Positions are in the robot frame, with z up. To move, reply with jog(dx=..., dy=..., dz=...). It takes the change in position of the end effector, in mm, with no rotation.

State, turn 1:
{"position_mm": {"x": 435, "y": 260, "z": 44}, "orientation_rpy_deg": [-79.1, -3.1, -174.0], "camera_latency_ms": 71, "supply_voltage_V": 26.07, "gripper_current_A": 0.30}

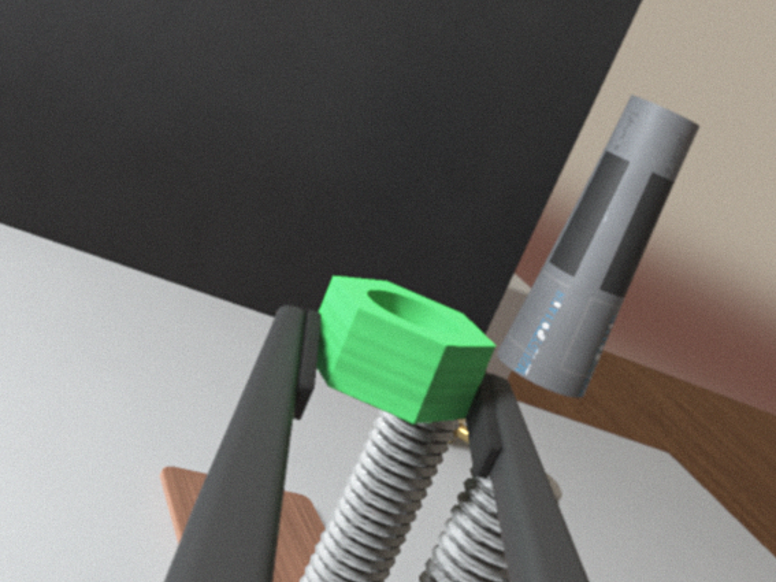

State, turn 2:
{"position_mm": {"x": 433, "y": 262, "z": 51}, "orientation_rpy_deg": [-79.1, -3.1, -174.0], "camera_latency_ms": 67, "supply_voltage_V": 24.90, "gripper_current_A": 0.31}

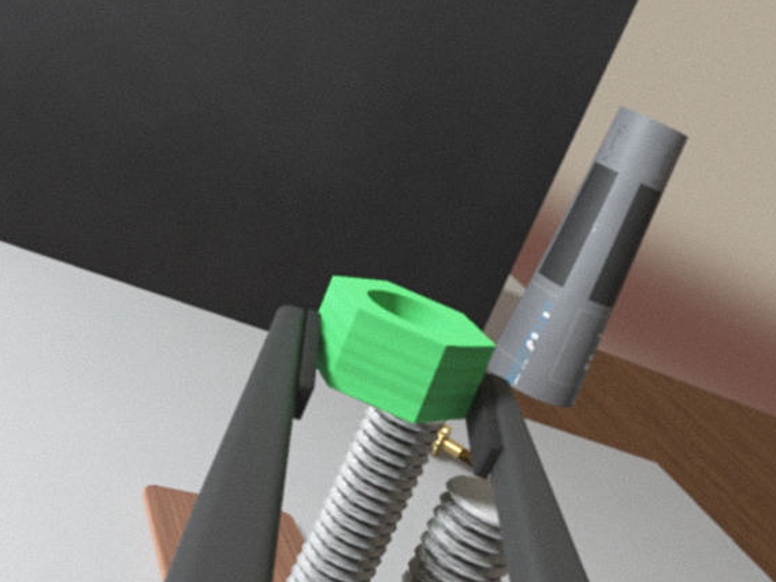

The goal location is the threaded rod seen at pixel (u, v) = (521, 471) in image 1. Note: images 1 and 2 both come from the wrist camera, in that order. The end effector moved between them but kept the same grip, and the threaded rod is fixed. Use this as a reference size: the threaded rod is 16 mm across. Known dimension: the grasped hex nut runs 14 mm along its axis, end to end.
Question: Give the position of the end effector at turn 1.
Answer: {"x": 435, "y": 260, "z": 44}
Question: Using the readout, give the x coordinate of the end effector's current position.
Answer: 433
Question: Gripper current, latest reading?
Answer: 0.31 A
